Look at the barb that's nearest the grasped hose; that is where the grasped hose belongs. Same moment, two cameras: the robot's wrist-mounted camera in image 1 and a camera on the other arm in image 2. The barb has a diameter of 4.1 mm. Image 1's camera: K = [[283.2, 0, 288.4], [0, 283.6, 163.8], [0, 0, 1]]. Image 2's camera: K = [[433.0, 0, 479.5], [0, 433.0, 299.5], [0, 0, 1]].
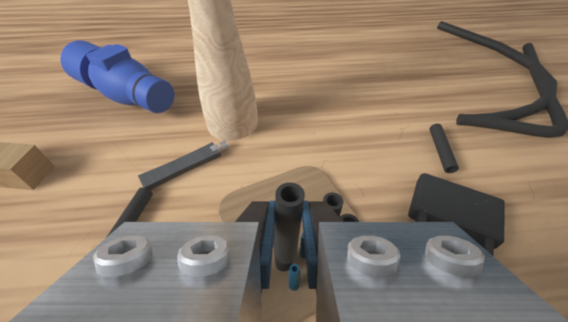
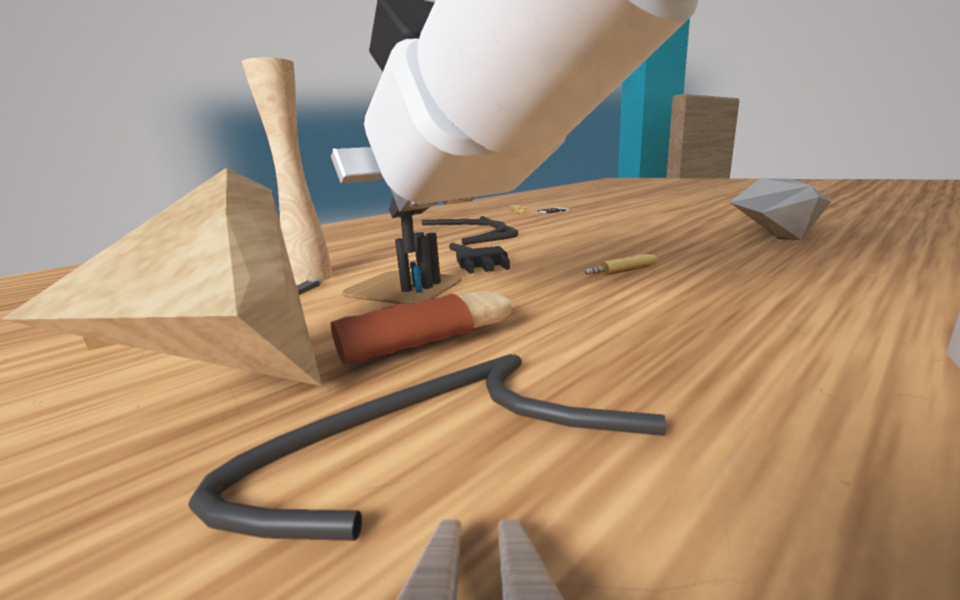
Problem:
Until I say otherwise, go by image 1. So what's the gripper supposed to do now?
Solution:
Tilt the grasped hose's upper end 2° left, pivoting on its lower end. Move the grasped hose 2.8 mm right and 1.1 mm closer to the camera. Then guide it straight on.
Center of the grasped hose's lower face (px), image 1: (286,253)
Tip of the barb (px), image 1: (294,268)
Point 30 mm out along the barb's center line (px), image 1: (296,221)
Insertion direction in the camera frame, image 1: [0.00, 0.67, 0.75]
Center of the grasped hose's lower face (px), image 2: (409,252)
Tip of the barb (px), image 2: (416,266)
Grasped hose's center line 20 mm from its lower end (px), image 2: (406,216)
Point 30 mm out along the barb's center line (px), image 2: (410,214)
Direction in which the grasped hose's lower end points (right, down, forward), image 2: [0.03, 0.95, 0.31]
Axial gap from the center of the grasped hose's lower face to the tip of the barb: 8.9 mm
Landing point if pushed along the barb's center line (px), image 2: (411,267)
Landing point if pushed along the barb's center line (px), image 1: (286,265)
